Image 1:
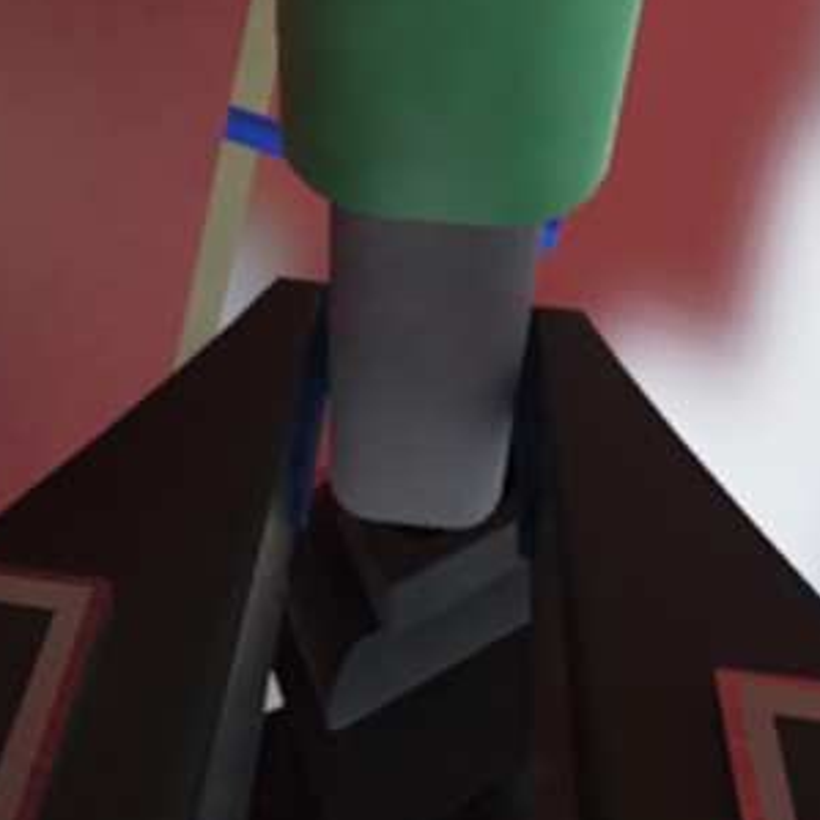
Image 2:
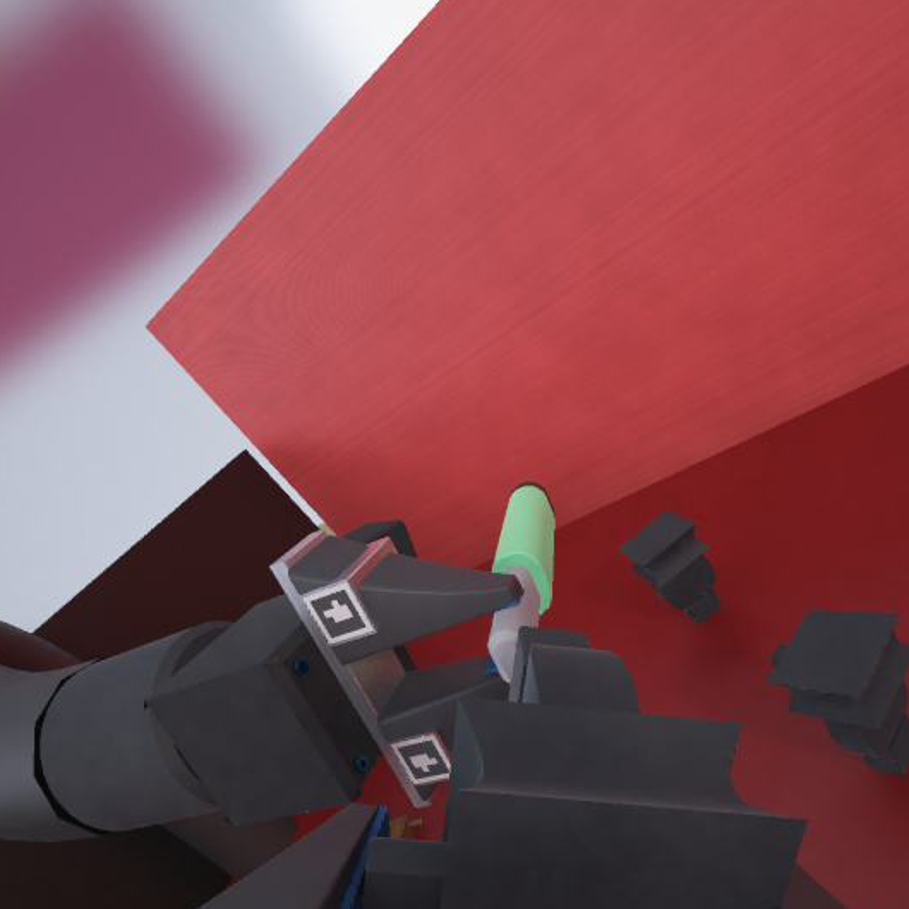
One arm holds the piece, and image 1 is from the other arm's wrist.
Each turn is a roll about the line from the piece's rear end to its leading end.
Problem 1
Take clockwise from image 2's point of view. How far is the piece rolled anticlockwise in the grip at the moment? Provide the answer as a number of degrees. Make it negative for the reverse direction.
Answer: -6
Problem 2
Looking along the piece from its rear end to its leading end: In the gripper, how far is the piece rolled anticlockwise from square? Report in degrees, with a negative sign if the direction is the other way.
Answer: -6
